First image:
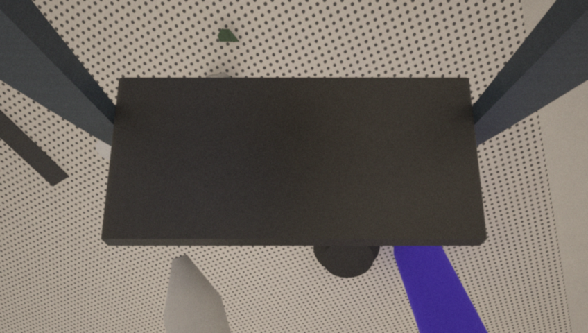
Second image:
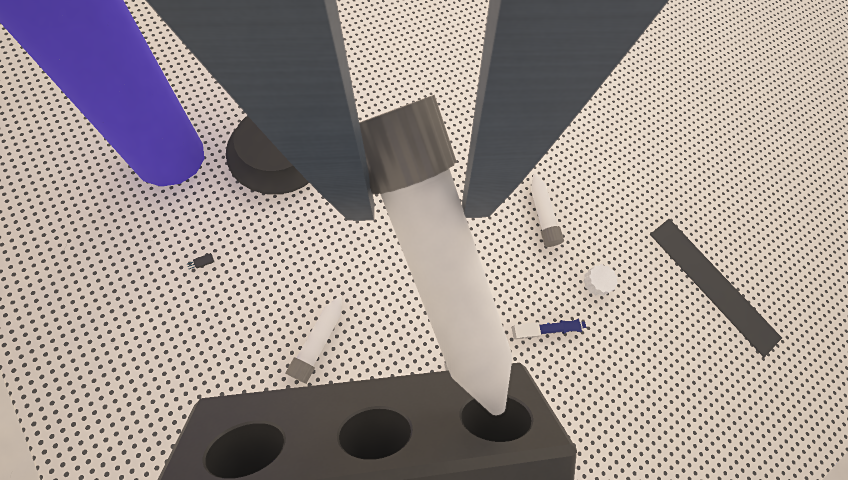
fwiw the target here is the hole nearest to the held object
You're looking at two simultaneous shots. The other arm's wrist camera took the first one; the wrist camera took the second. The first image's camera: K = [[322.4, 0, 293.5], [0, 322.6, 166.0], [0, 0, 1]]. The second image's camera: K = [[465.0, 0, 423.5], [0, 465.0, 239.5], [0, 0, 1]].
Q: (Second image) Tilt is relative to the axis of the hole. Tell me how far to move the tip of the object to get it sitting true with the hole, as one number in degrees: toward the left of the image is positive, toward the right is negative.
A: 18°

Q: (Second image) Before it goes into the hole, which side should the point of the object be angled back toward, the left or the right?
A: It should be angled back toward the left.

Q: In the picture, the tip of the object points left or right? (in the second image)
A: right

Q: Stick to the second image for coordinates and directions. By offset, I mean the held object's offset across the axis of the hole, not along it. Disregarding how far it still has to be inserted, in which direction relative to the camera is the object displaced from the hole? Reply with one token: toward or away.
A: toward

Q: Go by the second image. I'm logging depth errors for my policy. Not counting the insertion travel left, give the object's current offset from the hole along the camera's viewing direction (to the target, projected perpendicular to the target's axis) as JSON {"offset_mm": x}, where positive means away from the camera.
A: {"offset_mm": -2.1}

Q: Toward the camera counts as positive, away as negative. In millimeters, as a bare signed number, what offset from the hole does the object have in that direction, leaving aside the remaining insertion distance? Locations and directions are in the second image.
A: 2.1
